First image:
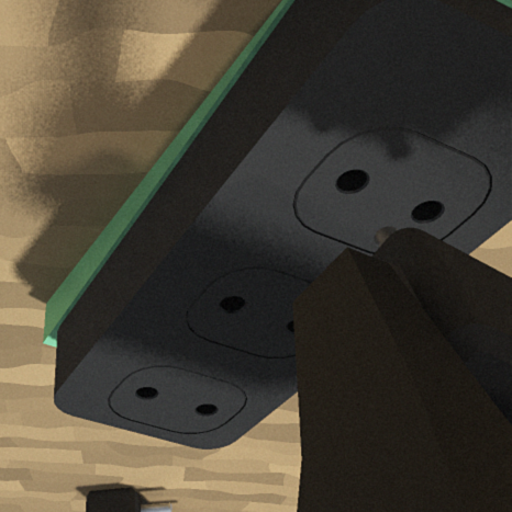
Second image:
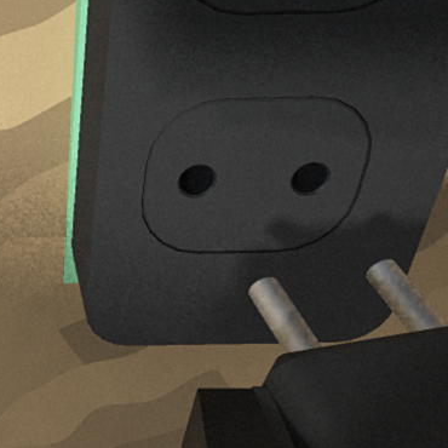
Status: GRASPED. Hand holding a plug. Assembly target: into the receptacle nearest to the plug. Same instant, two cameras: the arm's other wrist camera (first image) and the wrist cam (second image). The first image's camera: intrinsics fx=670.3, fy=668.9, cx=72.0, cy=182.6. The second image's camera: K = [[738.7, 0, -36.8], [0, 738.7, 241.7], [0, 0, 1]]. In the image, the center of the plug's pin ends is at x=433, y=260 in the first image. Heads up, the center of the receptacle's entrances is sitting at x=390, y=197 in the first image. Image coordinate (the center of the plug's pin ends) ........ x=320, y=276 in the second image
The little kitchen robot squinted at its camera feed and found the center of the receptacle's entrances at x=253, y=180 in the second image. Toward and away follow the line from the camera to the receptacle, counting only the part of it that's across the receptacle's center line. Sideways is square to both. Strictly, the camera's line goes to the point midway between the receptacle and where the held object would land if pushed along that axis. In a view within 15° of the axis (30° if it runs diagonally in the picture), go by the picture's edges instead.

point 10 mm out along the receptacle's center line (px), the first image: x=408, y=232
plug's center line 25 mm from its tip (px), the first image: x=500, y=355
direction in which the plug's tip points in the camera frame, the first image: [0.12, -0.42, 0.90]
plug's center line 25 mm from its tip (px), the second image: x=428, y=424
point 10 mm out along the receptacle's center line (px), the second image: x=274, y=210
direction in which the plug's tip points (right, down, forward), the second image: [-0.20, -0.70, 0.69]
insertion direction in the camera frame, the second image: [0.00, -0.55, 0.84]
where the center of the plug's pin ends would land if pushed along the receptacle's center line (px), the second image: x=269, y=201
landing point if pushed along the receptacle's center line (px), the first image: x=391, y=177
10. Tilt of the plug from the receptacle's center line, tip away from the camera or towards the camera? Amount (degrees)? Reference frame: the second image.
towards, 17°
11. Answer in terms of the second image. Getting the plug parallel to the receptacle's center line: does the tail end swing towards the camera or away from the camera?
towards
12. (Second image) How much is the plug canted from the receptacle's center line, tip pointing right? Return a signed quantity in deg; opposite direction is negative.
-1
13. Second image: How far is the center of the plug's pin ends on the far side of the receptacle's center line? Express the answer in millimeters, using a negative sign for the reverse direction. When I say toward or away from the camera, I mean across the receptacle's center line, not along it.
+5.3
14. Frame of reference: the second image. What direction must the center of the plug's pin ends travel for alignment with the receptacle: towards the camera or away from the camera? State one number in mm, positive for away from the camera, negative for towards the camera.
-5.3
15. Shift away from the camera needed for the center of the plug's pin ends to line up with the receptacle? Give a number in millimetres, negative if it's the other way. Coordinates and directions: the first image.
+5.1
